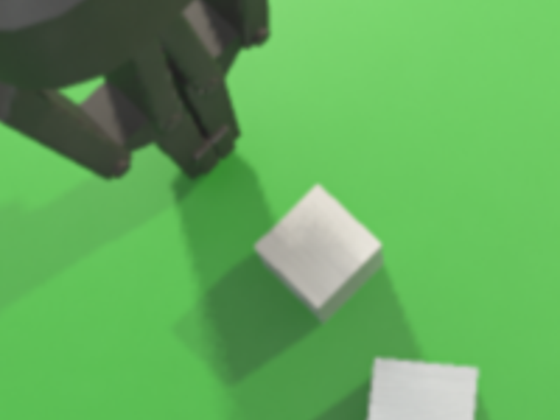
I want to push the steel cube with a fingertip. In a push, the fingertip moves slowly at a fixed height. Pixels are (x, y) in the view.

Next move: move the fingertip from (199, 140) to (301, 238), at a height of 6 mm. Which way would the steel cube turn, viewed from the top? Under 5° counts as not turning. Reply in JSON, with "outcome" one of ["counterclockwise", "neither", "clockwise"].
{"outcome": "neither"}
